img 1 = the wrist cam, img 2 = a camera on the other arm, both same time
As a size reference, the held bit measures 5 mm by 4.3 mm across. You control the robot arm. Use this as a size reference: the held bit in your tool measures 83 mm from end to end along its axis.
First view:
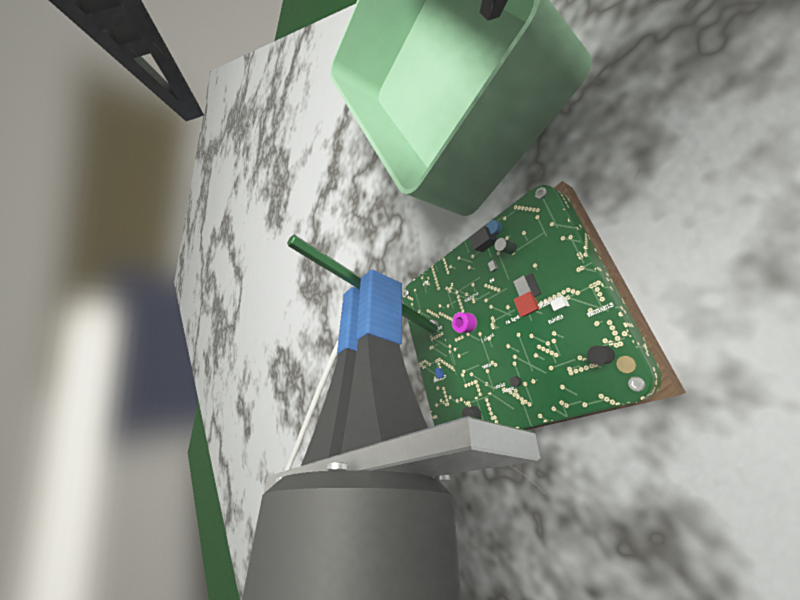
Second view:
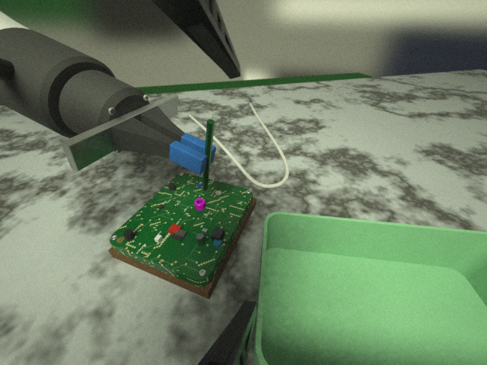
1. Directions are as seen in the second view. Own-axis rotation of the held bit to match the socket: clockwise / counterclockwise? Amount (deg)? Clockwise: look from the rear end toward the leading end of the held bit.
Hard to tell from this view: somewhere between 14° clockwise and 14° counterclockwise. A closer look or another angle would help.

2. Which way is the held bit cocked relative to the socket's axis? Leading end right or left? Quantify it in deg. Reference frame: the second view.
Left, 7°

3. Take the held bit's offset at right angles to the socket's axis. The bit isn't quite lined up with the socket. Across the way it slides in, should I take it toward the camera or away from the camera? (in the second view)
toward

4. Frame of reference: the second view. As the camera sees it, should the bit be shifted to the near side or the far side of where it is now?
the near side

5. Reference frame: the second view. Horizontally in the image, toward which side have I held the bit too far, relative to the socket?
The right.

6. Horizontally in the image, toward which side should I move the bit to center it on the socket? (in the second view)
The left.

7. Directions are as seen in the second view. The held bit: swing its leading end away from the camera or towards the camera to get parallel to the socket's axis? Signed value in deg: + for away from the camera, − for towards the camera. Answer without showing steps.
-19
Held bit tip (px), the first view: x=434, y=329
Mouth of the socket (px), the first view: x=459, y=322
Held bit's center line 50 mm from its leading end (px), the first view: x=360, y=283
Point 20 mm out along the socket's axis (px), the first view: x=430, y=320
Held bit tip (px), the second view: x=204, y=189
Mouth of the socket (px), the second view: x=199, y=201
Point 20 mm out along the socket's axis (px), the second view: x=196, y=185
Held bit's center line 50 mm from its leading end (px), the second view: x=207, y=155
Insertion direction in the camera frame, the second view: [-0.01, 0.78, 0.62]
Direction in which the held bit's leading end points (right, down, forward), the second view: [-0.21, 0.56, 0.80]
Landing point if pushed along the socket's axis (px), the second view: x=205, y=194
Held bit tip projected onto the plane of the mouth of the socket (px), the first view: x=444, y=329

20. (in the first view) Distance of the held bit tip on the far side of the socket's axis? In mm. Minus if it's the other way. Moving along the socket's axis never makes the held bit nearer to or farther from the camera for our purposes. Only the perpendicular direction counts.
9.7

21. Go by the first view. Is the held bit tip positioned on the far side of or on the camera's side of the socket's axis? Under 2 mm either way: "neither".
Far side
